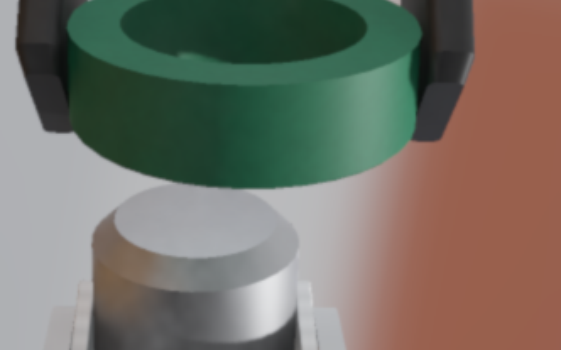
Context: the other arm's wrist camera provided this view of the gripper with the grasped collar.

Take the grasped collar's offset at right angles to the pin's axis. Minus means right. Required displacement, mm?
3.7 mm
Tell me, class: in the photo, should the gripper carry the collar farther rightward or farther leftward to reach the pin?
It should carry it farther leftward.
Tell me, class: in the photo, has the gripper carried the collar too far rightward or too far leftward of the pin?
It has carried it too far rightward.
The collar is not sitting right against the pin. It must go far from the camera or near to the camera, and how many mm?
Far from the camera, by 4.5 mm.
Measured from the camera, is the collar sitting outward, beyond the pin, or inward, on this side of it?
Inward
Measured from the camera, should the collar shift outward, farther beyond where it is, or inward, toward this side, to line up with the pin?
Outward
